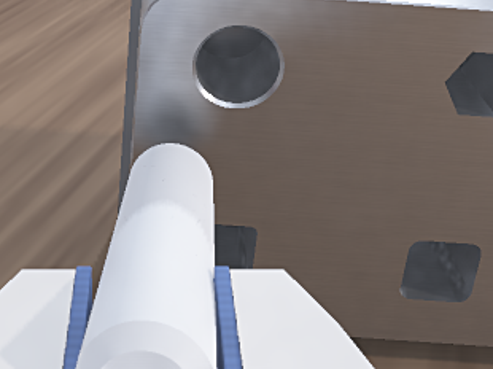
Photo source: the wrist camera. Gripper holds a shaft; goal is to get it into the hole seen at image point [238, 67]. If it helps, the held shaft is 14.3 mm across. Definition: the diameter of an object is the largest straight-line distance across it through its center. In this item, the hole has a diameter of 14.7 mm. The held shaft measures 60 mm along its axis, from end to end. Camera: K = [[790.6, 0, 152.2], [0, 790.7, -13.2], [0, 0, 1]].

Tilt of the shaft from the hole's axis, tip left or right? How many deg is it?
right, 2°
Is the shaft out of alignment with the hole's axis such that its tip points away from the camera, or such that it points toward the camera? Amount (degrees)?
away, 14°
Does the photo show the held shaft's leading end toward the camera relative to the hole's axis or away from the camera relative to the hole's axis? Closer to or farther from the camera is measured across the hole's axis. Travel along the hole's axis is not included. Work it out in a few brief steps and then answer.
Tip at (171, 180), hole at (238, 67)
Gap along the axis ≈ 8.0 mm
Pushed straight in, it lands at (171, 154)
Its miss has a component of 81.9 px away from the camera
Scale that way ≈ 4.99 px/mm
Offset = 81.9 / 4.99 = 16.4 mm
Answer: away
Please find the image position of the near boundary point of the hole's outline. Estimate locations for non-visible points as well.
(235, 28)
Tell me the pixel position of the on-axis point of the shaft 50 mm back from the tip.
(150, 343)
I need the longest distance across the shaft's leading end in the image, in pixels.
60 px
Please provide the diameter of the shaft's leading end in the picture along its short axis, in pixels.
57 px
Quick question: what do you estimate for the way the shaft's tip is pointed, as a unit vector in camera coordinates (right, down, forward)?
[0.07, -0.11, 0.99]
